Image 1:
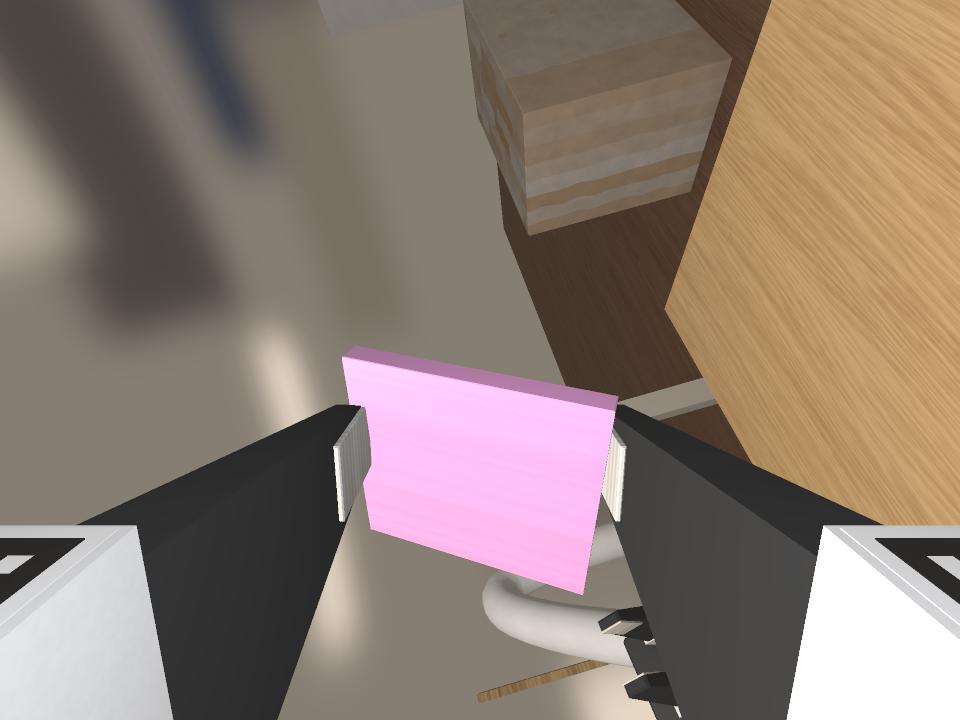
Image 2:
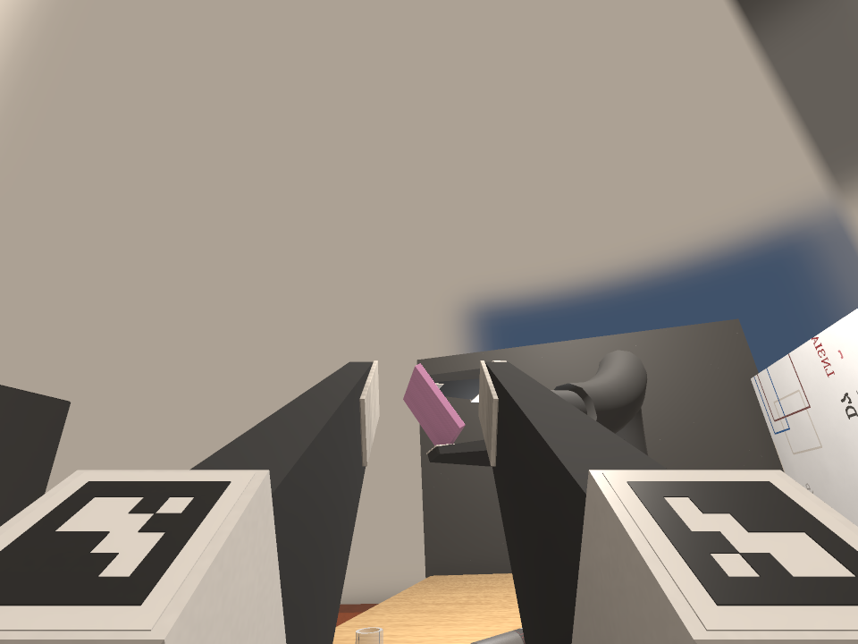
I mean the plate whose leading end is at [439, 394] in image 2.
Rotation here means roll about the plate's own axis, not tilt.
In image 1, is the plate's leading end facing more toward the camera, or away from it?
Away
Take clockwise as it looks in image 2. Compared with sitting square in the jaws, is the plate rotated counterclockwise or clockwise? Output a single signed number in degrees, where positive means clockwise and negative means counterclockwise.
-20
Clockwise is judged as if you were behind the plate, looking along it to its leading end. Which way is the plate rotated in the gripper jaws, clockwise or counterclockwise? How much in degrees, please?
20° clockwise
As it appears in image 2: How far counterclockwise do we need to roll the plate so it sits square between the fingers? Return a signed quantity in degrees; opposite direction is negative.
-20
